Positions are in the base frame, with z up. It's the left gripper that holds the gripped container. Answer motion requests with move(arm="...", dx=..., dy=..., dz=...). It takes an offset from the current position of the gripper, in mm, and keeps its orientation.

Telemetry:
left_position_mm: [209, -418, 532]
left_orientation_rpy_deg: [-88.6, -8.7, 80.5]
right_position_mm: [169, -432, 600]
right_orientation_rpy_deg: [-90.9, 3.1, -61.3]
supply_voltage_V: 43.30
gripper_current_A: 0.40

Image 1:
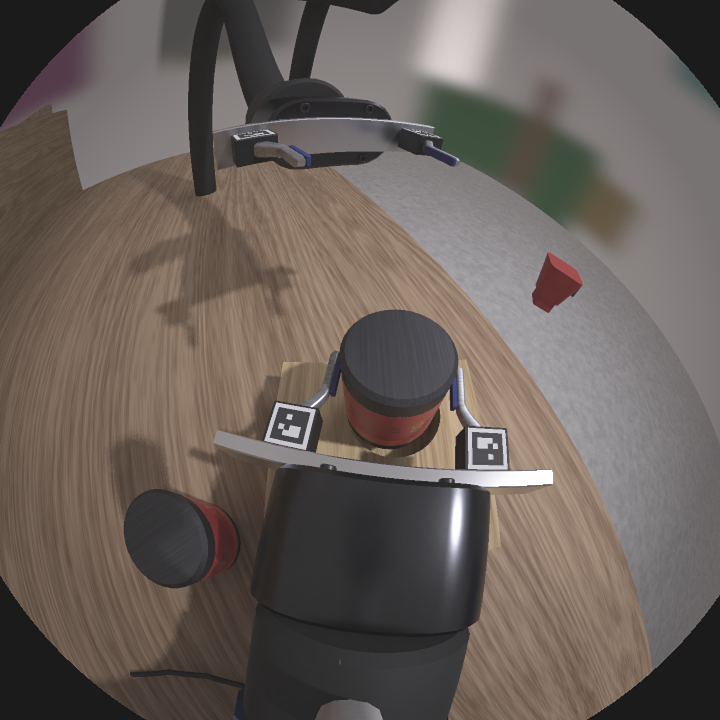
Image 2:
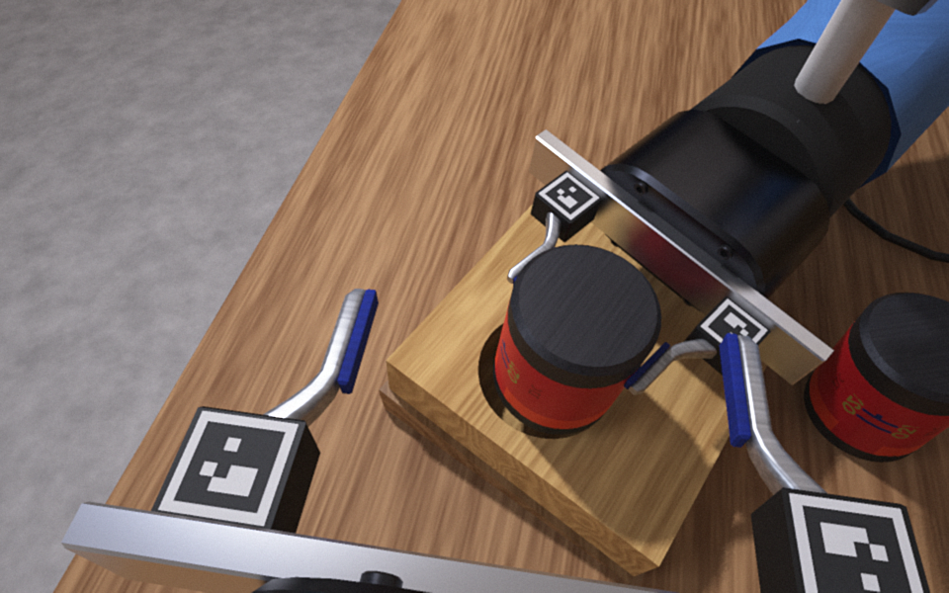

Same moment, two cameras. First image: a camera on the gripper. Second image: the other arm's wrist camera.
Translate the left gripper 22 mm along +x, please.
move(arm="left", dx=22, dy=0, dz=0)
